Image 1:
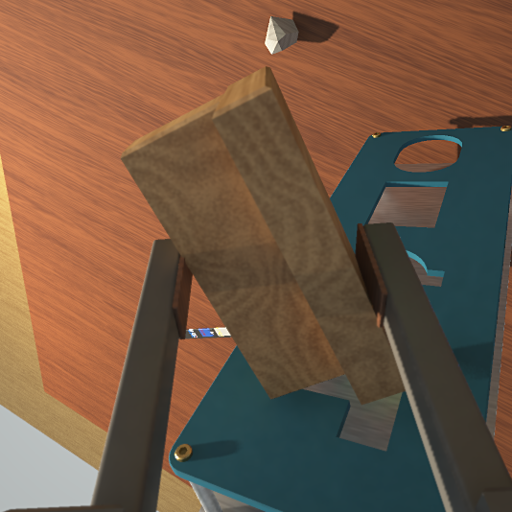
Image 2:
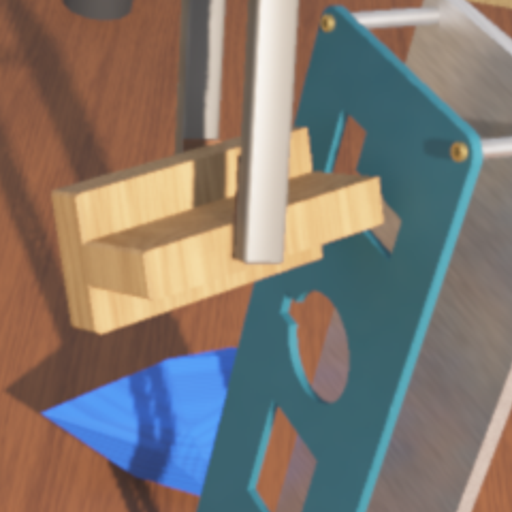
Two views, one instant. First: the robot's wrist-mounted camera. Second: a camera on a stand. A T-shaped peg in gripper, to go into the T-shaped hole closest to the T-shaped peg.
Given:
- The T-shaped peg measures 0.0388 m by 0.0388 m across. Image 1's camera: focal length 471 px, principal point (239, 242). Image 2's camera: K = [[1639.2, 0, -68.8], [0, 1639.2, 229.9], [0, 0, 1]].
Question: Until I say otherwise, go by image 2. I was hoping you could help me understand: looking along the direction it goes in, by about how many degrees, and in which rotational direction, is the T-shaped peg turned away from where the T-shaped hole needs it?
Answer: 27° counterclockwise
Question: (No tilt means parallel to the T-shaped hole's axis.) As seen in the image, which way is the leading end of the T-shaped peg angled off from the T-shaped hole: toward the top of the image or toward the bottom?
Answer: top
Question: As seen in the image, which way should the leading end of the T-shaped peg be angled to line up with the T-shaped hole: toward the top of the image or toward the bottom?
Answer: bottom
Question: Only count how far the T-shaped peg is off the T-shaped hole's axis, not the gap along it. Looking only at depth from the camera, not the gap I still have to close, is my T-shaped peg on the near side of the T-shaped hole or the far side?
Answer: It's on the near side.
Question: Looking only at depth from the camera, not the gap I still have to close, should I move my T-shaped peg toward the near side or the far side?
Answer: Toward the far side.
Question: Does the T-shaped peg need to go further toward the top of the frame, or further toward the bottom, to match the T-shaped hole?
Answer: Further toward the bottom
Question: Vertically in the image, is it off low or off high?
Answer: High
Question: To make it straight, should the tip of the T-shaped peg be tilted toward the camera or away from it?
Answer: The tip should be tilted 12° toward the camera.
